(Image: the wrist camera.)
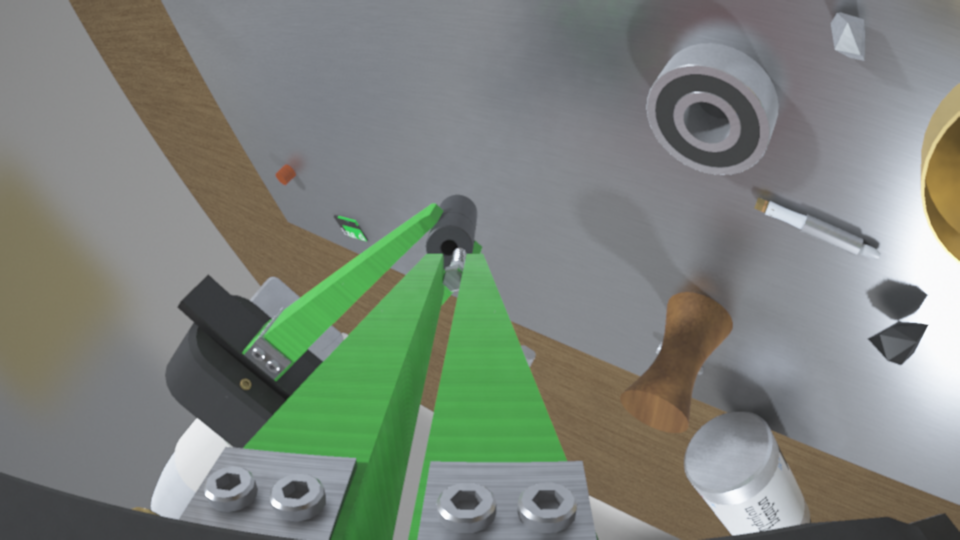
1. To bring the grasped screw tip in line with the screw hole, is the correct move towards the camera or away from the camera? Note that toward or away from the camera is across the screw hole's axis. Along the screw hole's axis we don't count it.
Away

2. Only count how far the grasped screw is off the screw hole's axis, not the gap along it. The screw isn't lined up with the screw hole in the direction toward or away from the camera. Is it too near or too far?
Too near

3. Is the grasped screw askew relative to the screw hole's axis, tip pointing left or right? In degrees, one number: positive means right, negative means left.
+1

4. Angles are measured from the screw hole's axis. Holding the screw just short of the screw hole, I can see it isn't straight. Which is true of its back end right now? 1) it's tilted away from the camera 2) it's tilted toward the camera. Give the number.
2

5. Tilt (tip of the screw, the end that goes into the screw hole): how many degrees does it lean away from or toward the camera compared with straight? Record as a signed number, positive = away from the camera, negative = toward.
2°

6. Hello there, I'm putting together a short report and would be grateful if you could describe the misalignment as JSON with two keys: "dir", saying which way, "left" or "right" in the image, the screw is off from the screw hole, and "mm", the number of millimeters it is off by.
{"dir": "right", "mm": 4}

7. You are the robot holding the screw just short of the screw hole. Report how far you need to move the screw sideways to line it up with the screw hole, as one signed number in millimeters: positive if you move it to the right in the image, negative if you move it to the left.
-4 mm
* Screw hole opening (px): (449, 248)
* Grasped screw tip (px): (460, 254)
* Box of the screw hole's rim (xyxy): [440, 239, 457, 256]
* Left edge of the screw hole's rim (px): (440, 246)
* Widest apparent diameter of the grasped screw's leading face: 13 px
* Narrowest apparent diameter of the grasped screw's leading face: 12 px
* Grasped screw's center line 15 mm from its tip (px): (456, 271)
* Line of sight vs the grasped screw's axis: 19°
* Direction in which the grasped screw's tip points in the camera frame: [0.03, -0.34, 0.94]

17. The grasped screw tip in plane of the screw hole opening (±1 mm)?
No
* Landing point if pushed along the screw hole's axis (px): (461, 246)
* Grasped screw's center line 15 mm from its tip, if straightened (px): (456, 273)
